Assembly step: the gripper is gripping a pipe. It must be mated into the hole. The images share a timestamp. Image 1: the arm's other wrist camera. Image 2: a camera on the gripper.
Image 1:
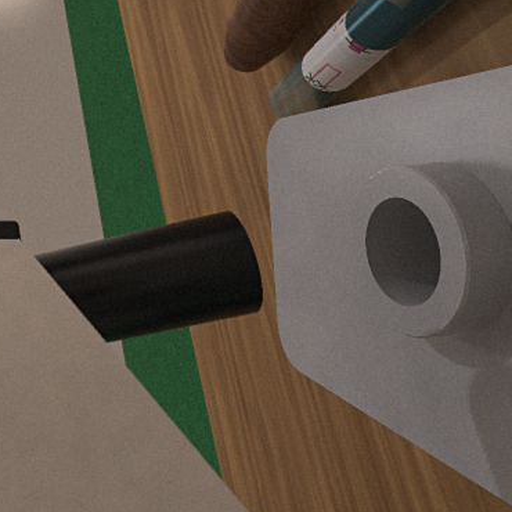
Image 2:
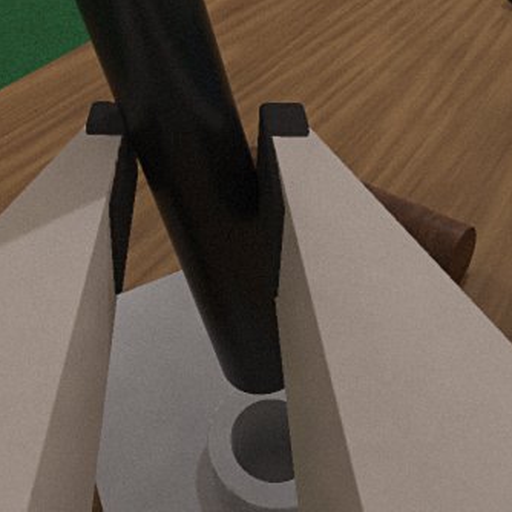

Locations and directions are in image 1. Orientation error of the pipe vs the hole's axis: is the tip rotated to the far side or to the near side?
near side
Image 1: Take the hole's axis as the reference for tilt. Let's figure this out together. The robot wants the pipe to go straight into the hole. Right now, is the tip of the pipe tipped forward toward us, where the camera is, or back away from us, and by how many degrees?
Forward toward us, 5.3 degrees.
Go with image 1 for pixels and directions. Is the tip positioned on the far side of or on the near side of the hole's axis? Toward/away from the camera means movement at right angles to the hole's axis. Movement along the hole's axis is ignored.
far side
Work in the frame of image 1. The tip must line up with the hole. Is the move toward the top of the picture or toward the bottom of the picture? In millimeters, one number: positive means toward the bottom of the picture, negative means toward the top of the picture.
1
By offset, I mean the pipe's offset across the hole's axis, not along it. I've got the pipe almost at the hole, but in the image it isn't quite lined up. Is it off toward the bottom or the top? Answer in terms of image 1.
top
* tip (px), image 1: (240, 261)
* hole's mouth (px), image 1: (399, 251)
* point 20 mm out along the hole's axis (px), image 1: (286, 261)
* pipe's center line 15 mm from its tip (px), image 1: (159, 278)
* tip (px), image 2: (263, 352)
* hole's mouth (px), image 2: (273, 438)
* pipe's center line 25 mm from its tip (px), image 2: (234, 269)
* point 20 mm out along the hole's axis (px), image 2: (266, 382)
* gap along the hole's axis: 28 mm
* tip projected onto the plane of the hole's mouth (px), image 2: (272, 432)
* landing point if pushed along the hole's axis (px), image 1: (394, 247)
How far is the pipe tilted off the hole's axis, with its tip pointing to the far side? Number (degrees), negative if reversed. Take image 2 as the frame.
-0.3
